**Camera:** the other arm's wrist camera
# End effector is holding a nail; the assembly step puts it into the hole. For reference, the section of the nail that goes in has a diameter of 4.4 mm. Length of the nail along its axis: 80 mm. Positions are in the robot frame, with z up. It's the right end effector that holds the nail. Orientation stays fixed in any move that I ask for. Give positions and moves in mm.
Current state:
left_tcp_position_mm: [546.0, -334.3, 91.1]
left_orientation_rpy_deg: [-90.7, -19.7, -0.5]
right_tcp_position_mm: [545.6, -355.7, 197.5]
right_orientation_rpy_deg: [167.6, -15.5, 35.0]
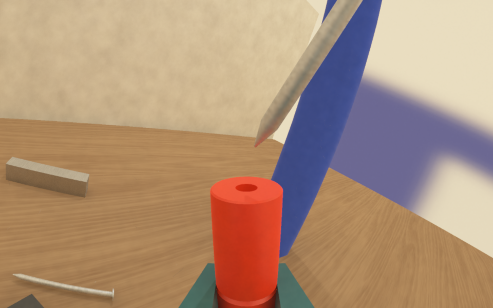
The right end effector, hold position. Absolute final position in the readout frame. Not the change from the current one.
[545.6, -355.7, 197.5]
